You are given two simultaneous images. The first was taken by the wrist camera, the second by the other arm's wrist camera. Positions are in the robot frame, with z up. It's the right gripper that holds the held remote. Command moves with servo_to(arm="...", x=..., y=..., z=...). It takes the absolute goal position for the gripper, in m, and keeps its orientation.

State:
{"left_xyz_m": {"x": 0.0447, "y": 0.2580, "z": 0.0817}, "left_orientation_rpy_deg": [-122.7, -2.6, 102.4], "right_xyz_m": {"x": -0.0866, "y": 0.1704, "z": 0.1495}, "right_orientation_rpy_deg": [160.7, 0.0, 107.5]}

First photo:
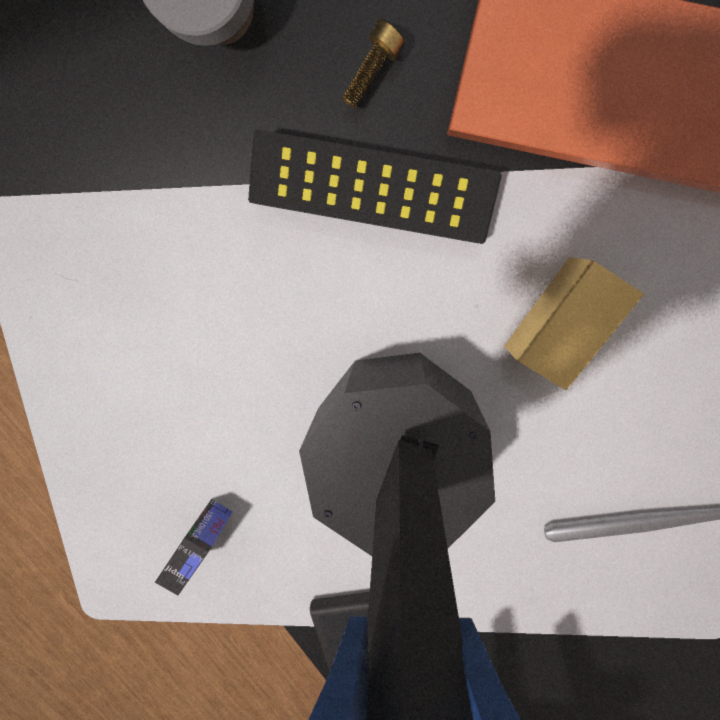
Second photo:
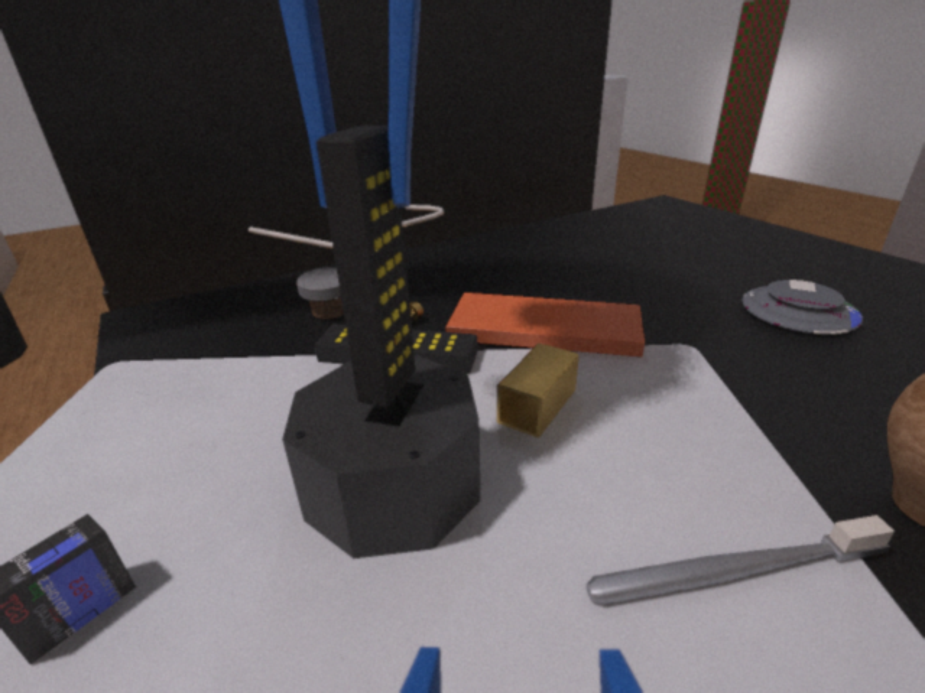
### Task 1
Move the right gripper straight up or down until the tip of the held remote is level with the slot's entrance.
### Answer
servo_to(arm="right", x=-0.0866, y=0.1704, z=0.1430)
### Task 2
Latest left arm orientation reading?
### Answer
[-122.7, -2.6, 102.4]
